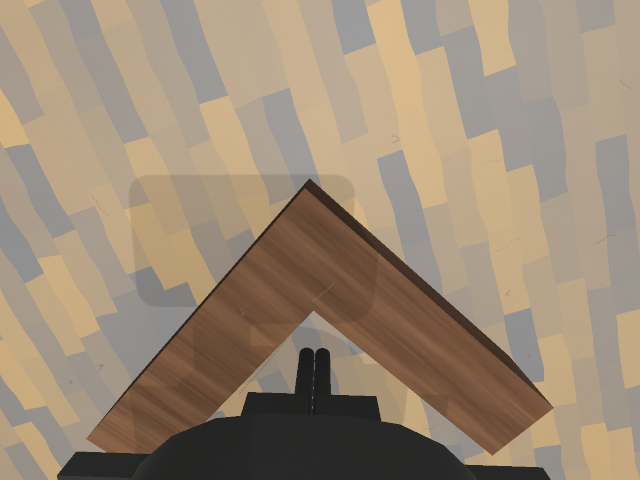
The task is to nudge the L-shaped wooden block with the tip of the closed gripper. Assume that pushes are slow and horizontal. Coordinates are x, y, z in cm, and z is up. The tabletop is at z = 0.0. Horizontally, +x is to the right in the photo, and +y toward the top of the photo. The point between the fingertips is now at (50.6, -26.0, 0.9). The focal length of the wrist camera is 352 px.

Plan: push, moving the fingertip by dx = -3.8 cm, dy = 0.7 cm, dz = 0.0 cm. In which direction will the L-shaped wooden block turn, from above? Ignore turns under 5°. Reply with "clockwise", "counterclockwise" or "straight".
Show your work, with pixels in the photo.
The push goes from (314, 361) to (198, 341).
In the photo, it goes mostly left.
The center of mass is at (310, 331). Projected to the push's height, it's at (310, 326).
The push's line passes below the center of mass.
Pushing left, below the center of mass, turns it clockwise.
Answer: clockwise

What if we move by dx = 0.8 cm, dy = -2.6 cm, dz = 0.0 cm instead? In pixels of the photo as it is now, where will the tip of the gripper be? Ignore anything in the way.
(337, 426)

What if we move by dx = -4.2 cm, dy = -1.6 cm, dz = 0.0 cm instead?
(192, 401)

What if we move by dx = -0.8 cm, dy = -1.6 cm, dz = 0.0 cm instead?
(290, 401)

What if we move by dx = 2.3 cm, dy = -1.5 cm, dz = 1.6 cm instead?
(389, 440)
